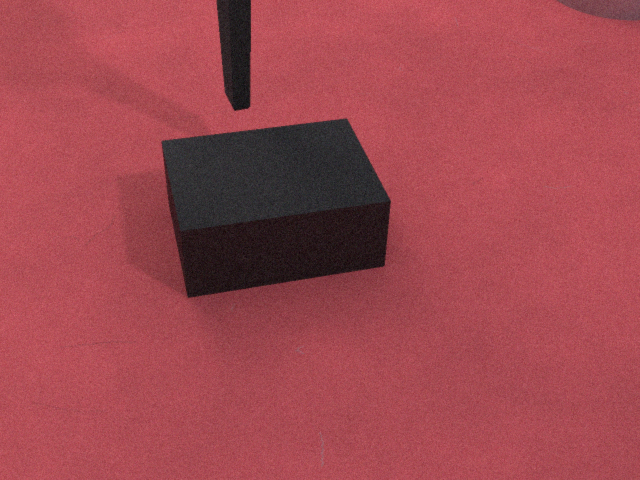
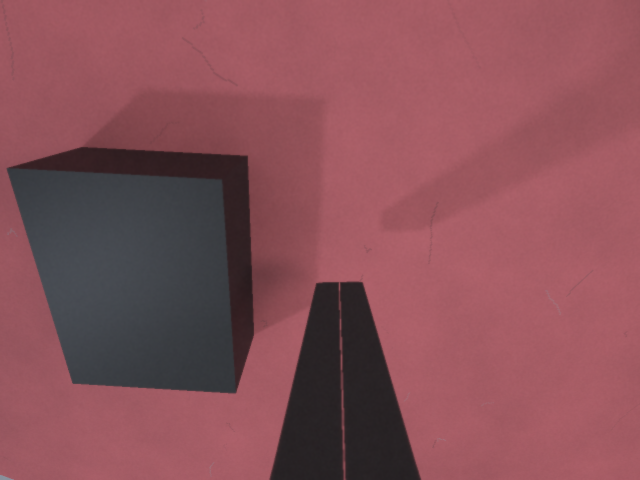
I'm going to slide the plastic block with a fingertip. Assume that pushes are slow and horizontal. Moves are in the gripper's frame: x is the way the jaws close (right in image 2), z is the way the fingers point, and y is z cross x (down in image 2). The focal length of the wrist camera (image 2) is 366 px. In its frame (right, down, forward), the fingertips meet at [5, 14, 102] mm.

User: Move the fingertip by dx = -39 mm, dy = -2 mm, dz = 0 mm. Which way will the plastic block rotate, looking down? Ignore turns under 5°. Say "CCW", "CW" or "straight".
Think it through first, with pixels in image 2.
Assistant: The push goes from [339, 290] to [200, 285].
In image 2, it goes mostly left.
The center of mass is at [159, 270]. Projected to the push's height, it's at [147, 283].
The push's line passes through the center of mass.
Pushing left, through the center of mass, slides it with almost no turn.
Answer: straight
